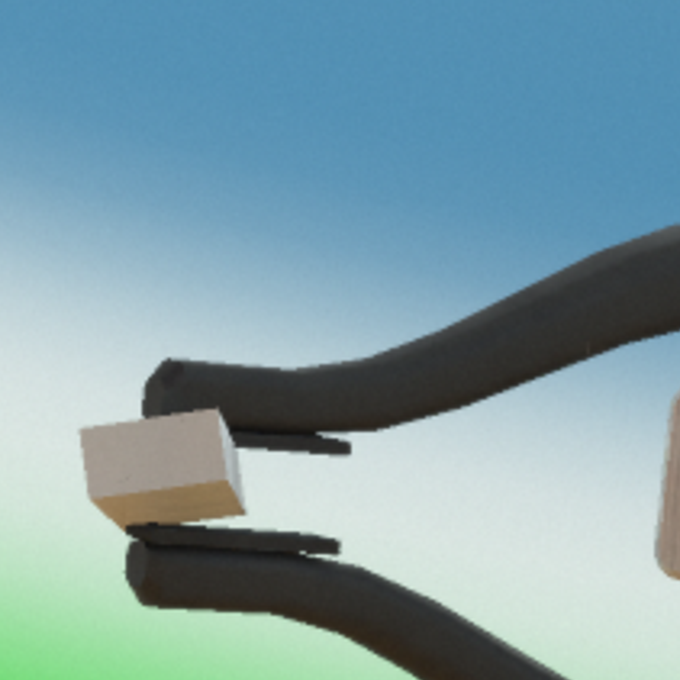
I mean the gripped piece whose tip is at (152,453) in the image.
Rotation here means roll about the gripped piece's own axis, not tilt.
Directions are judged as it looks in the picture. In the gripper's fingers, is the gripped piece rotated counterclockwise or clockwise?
Counterclockwise

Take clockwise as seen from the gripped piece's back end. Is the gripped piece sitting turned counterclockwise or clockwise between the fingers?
Clockwise
